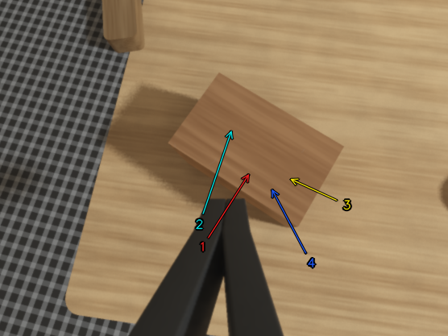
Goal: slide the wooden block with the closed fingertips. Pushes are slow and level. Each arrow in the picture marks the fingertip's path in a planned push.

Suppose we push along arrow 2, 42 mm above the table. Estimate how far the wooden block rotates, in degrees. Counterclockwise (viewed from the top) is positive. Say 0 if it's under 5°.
-38
